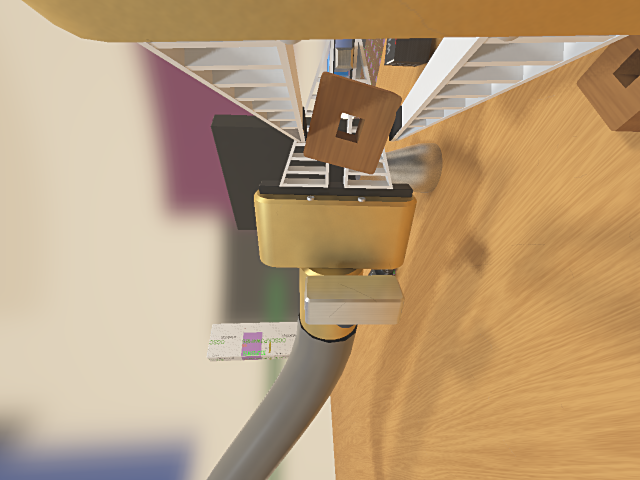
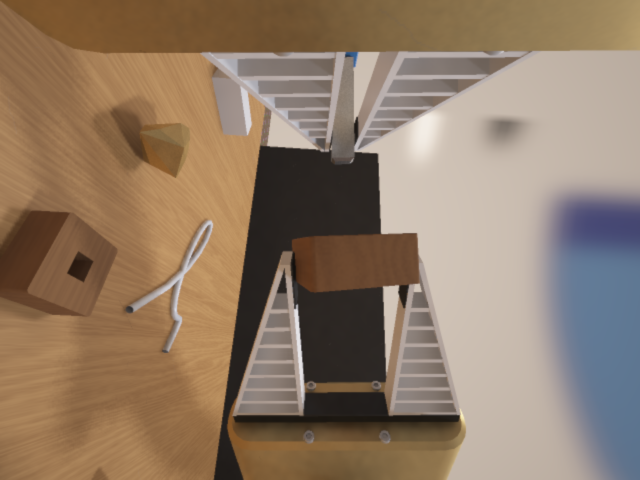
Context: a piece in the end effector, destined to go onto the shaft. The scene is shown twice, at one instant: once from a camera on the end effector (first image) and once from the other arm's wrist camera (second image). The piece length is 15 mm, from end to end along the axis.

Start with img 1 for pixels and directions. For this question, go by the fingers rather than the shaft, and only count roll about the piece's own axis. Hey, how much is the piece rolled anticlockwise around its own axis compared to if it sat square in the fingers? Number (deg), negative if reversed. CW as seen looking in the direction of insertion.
-15.4
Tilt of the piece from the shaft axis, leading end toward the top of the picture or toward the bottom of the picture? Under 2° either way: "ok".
up
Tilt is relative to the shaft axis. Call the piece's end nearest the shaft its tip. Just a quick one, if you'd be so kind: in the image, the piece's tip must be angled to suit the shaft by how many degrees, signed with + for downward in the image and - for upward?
+4.9°
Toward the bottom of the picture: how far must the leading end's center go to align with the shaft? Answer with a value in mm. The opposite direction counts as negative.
-28
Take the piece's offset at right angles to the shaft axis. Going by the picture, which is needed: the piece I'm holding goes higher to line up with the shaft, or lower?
higher
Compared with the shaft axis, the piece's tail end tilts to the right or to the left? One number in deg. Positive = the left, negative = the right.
+1.5
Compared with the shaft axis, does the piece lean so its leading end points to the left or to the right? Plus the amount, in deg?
right, 1.5°
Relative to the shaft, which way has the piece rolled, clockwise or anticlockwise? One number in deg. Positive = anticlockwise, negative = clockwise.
-15.5
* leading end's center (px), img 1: (348,121)
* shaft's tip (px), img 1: (344,57)
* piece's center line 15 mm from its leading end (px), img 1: (350,128)
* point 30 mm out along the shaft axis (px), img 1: (349,51)
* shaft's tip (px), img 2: (342,162)
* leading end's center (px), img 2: (347,236)
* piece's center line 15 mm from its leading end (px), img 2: (349,279)
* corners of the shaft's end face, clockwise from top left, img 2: (335,161), (351,160), (349,164), (334,164)
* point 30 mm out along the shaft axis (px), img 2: (343,231)
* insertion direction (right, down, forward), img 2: [-0.02, -1.00, -0.07]
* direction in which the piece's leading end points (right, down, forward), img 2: [-0.04, -1.00, 0.02]
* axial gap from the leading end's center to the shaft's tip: 31 mm
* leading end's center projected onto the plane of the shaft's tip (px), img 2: (346,146)
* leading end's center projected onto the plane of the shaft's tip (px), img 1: (343,115)
